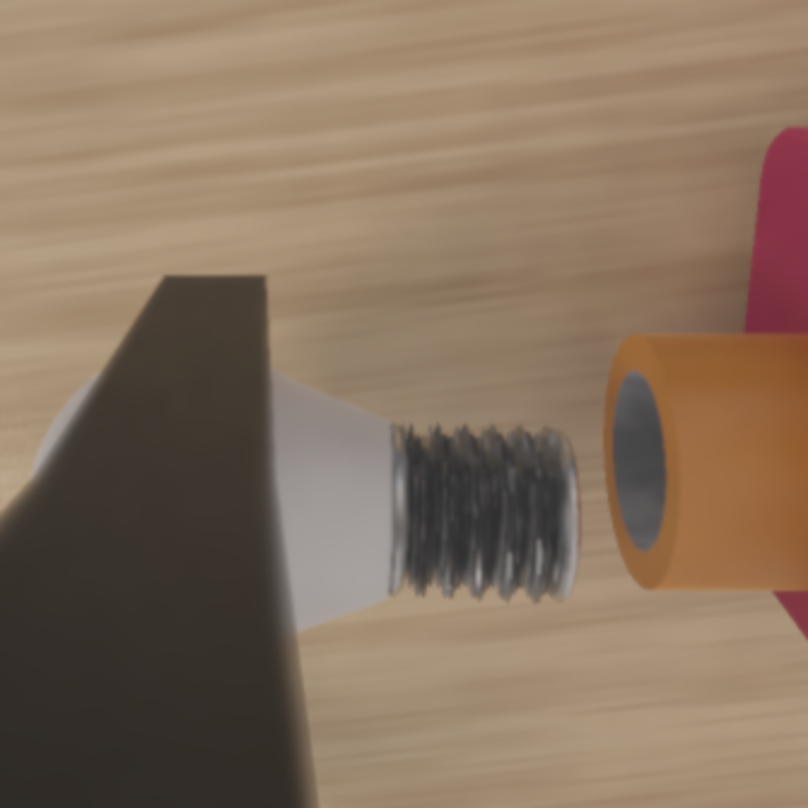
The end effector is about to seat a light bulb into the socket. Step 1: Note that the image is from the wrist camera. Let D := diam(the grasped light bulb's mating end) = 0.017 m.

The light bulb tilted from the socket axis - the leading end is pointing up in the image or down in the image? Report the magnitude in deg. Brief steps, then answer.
Leading end at [563, 514]
20 mm back along its center line: [355, 507]
If it were straight, that would be at [355, 514]
The difference has a component of 6.6 px up in the image
At about 10.63 px/mm, that's 6.6 / 10.63 = 0.6 mm
Its tail end leans asin(0.6 / 20) = 2° that way, so its leading end points down in the image
Final answer: Down, 2 degrees

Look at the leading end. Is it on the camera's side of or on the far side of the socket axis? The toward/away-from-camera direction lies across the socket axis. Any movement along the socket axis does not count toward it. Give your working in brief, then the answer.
Leading end at [563, 514], socket at [637, 459]
Gap along the axis ≈ 9.2 mm
Pushed straight in, it lands at [658, 514]
Its miss has a component of 17.5 px towards the camera
Scale that way ≈ 3.06 px/mm
Offset = 17.5 / 3.06 = 5.7 mm
Final answer: Camera's side

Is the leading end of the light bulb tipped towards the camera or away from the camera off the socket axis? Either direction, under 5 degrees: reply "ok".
ok

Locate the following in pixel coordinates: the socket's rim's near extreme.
[665, 457]

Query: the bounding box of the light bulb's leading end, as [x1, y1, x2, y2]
[547, 433, 581, 596]

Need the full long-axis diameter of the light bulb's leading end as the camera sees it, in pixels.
164 px

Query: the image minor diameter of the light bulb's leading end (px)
33 px

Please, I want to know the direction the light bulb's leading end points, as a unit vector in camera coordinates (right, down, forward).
[1.00, 0.02, -0.03]

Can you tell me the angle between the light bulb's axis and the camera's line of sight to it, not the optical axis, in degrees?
78 degrees

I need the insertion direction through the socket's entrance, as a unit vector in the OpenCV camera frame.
[1.00, 0.00, 0.00]

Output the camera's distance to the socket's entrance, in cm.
12.8 cm
